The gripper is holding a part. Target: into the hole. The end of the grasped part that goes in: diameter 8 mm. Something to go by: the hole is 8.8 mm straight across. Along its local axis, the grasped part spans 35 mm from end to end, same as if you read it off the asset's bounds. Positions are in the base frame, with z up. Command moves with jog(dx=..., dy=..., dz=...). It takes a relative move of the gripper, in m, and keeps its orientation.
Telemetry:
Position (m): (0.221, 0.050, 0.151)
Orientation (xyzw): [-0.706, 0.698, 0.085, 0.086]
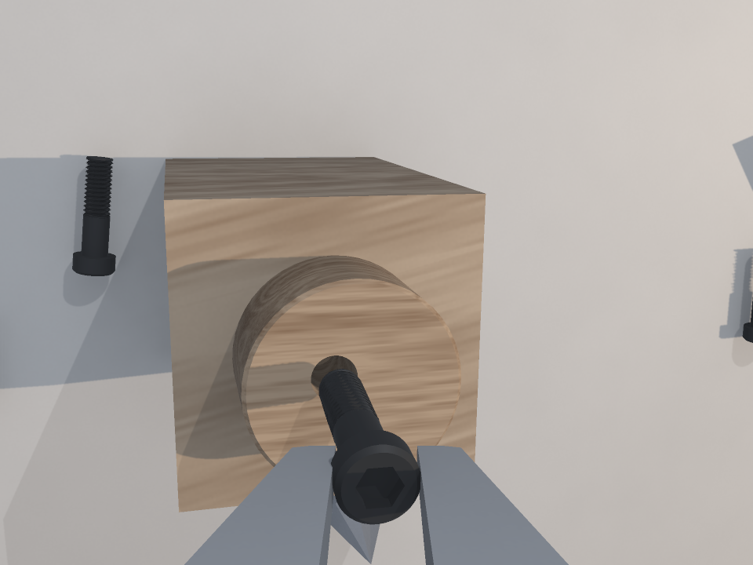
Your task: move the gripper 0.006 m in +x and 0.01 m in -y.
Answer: jog(dx=0.006, dy=-0.010, dz=0.000)
